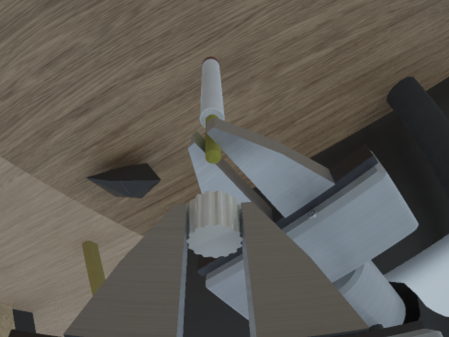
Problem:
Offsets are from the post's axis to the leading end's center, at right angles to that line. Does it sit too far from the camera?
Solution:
Yes.
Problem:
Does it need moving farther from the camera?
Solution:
No.
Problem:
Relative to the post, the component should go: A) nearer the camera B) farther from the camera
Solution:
A
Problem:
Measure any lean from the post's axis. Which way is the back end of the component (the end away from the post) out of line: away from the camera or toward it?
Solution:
Away from the camera
